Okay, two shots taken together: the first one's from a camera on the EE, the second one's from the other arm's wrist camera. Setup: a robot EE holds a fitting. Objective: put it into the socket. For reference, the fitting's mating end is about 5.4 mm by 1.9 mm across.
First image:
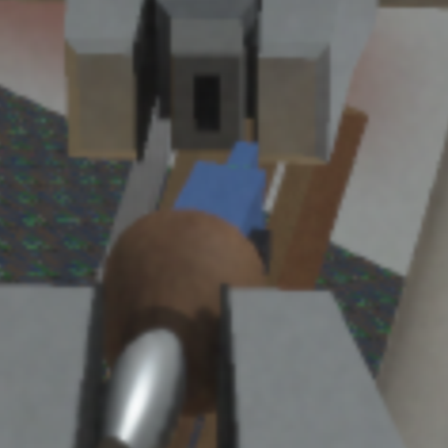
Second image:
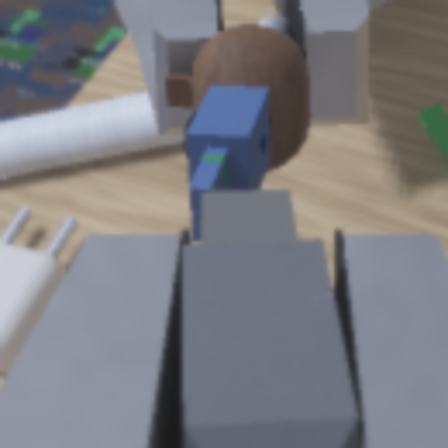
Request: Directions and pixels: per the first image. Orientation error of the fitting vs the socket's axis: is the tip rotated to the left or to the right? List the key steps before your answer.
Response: Tip at [247, 168]
30 mm back along its center line: [157, 370]
If it were straight, that would be at [265, 380]
The difference has a component of 107.3 px to the left
At about 14.49 px/mm, that's 107.3 / 14.49 = 7.4 mm
Its rear end leans asin(7.4 / 30) = 14° that way, so its tip points to the right
=> right

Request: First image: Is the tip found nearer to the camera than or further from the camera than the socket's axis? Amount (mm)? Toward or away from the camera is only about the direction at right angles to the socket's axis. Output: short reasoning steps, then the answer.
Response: The first image: tip at [247, 168], socket at [207, 103]
The second image: tip at [200, 215], socket at [245, 246]
Let g be the gap along the axis, d the offset away from the first image's camera, and s the offset to the right in the first image
s ≈ 3.3 mm
In the first image it looks 5.8 mm out along the axis: 0.43 g + 0.9 d - 0.03 s = 5.8
In the second image it looks 3.0 mm out along the axis: 0.53 g - 0.84 d + 0.11 s = 3.0
Solving: g = 8.7 mm, d = 2.4 mm
=> further, 2.4 mm

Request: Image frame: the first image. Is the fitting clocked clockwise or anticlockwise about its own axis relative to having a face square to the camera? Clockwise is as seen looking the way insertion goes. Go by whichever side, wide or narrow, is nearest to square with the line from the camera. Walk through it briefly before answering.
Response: Across its tip, its midline runs from [237, 167] to [258, 170]
Square to the camera, that would run from [237, 164] to [257, 173]
So it's rolled about 20° anticlockwise
=> anticlockwise

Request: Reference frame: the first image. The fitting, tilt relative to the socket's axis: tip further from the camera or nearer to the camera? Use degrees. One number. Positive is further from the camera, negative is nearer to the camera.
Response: 1

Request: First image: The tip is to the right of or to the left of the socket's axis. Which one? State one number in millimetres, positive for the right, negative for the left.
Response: 3.3

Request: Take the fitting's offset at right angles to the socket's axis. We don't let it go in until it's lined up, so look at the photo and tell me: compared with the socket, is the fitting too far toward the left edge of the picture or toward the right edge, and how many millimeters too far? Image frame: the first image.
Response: Toward the right edge, 3.3 mm

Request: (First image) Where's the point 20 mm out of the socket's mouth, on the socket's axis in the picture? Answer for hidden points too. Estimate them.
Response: [210, 211]

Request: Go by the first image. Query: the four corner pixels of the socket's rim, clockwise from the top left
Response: [194, 74], [220, 73], [220, 131], [194, 131]

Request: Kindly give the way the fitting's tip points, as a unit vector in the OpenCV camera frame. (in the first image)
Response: [0.25, -0.29, 0.92]

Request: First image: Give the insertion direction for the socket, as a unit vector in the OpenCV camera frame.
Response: [0.01, -0.31, 0.95]

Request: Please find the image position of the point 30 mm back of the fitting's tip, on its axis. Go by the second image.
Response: [264, 69]

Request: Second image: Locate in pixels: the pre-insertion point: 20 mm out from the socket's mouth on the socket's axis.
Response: [234, 129]

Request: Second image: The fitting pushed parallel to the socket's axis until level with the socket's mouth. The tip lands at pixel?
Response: [202, 272]

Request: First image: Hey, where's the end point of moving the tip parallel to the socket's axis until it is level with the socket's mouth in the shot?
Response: [244, 124]

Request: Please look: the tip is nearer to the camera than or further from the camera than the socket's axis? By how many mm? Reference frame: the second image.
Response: further, 2.1 mm
